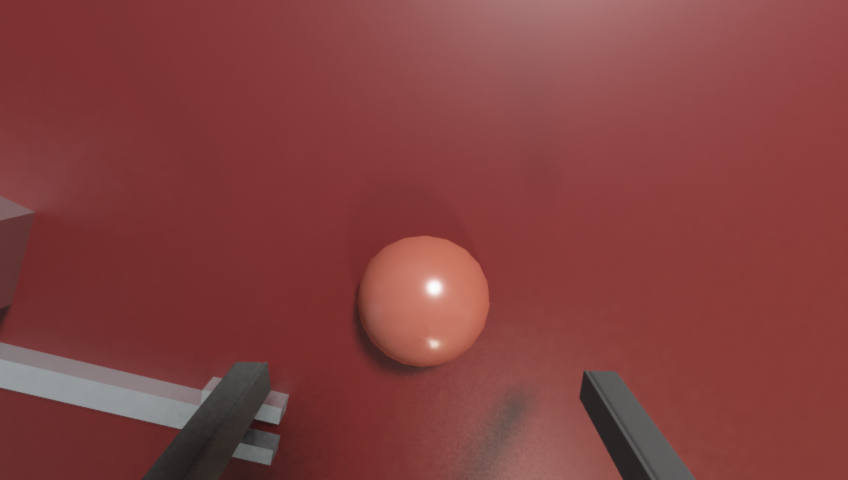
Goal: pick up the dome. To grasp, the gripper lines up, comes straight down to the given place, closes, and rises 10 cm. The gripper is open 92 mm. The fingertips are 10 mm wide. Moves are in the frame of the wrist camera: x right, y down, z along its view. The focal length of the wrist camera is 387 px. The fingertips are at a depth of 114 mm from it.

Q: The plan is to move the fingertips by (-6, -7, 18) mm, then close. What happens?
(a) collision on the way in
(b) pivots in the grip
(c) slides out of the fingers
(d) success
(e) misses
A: c

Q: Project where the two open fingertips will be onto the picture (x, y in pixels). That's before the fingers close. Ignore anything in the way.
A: (271, 336) and (540, 343)

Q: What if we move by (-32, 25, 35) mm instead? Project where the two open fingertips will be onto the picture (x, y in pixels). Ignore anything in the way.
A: (223, 408) and (462, 414)
